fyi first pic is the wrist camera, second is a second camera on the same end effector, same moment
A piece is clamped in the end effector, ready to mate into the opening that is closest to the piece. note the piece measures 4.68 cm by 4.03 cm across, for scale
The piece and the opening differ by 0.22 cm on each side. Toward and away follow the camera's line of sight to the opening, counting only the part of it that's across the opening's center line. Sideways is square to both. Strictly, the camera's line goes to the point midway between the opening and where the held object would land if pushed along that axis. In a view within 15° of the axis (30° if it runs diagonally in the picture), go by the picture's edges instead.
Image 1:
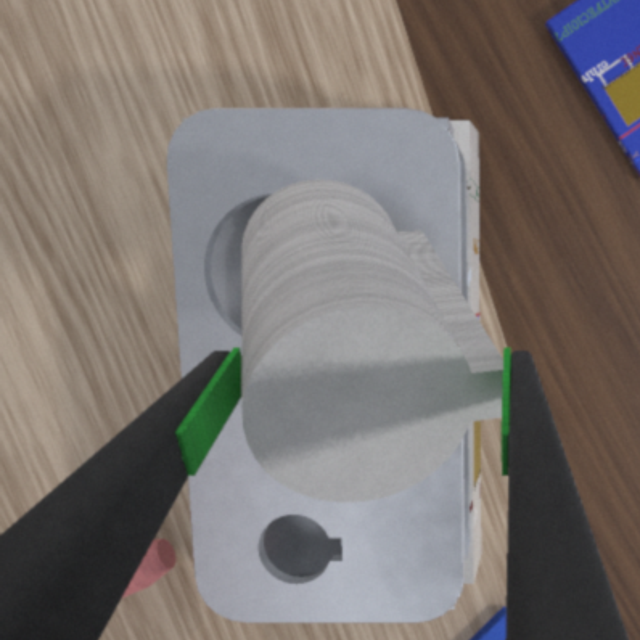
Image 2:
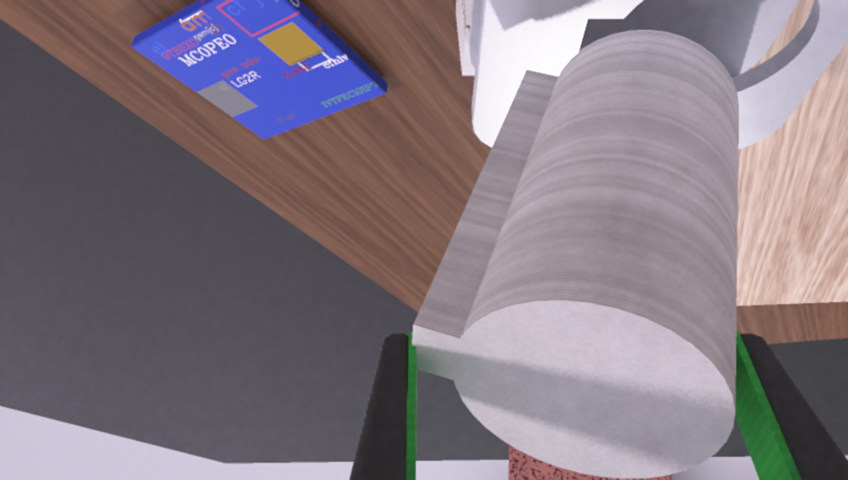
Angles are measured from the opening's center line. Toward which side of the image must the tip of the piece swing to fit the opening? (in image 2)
Left
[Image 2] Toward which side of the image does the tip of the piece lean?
Right
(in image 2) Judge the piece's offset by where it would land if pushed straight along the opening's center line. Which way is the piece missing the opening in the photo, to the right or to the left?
It's missing it to the left.
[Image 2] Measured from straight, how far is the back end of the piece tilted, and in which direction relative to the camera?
26.0°, toward the camera
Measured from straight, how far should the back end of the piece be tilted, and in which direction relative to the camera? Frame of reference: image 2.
26.0°, away from the camera
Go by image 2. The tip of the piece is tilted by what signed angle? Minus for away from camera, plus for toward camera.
-26.0°
